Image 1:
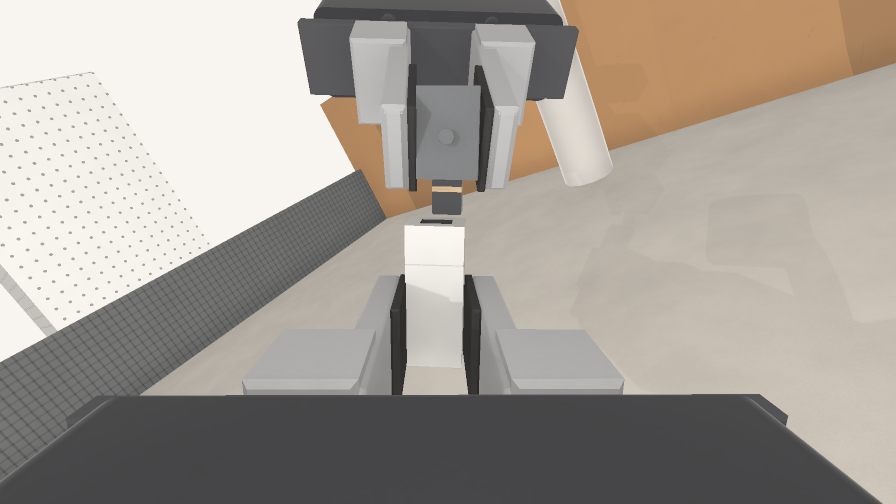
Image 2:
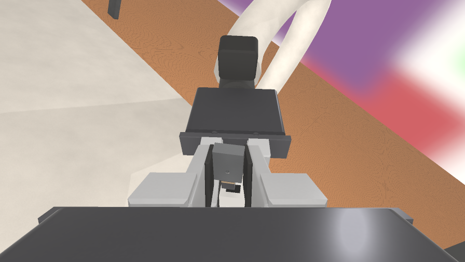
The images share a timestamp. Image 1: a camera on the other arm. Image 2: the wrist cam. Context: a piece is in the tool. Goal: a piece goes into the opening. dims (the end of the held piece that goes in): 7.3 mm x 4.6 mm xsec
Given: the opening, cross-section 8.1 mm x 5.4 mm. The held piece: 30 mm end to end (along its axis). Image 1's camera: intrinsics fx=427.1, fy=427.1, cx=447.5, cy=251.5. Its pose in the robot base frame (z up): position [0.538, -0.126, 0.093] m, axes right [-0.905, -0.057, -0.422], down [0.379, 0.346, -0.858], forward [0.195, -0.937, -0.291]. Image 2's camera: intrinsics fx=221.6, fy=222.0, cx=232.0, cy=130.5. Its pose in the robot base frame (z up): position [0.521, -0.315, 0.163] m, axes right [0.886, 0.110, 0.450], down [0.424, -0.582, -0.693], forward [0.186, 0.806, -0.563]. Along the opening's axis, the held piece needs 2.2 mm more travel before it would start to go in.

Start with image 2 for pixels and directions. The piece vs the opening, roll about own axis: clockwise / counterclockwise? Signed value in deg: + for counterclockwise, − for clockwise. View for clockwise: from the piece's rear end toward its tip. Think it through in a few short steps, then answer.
Across its tip, its midline runs from (222, 184) to (234, 186)
Matched to the opening, that would run from (222, 185) to (234, 186)
So it's rolled about 2° clockwise
So: -2

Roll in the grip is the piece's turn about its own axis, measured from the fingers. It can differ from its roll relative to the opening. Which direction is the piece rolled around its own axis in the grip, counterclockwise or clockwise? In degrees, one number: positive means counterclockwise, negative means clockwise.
-9
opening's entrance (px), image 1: (436, 221)
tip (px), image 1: (447, 213)
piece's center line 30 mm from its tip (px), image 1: (449, 88)
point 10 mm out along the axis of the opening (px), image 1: (436, 182)
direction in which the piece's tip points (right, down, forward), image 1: [-0.01, 0.97, 0.25]
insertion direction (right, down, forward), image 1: [-0.01, 0.97, 0.26]
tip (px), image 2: (228, 185)
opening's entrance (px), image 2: (233, 188)
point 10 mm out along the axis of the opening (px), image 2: (233, 177)
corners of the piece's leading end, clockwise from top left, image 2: (223, 181), (235, 183), (234, 190), (221, 188)
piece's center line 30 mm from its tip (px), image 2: (228, 149)
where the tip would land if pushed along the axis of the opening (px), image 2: (228, 188)
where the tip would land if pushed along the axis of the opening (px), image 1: (447, 221)
